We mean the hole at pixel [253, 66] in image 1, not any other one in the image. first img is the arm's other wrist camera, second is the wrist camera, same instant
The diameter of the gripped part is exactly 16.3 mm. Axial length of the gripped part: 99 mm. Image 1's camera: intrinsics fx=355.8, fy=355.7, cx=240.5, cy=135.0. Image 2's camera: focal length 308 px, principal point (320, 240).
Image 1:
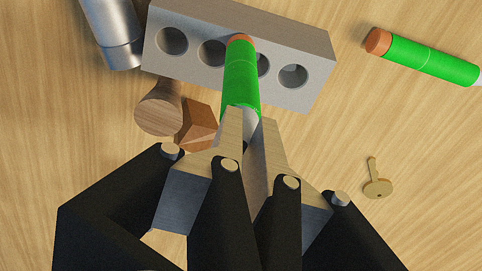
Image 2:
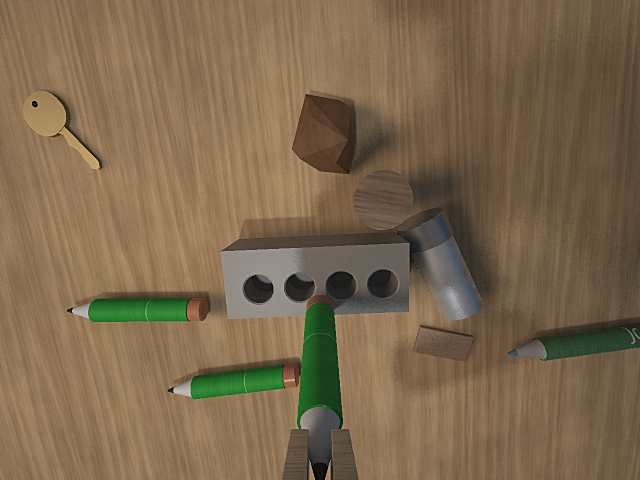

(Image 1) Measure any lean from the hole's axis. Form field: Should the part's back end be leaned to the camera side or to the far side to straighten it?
The back end should be leaned 8° to the far side.
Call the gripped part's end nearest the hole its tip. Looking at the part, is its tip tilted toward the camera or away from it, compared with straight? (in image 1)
away
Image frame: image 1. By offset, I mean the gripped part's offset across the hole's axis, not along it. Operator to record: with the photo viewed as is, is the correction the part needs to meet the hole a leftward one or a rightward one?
Rightward
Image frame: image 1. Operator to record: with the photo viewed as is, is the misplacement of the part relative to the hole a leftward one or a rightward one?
Leftward
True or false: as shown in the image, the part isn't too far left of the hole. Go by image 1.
False
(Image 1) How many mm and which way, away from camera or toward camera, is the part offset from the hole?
13.4 mm toward the camera.
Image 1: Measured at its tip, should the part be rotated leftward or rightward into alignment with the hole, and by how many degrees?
Rightward, 2°
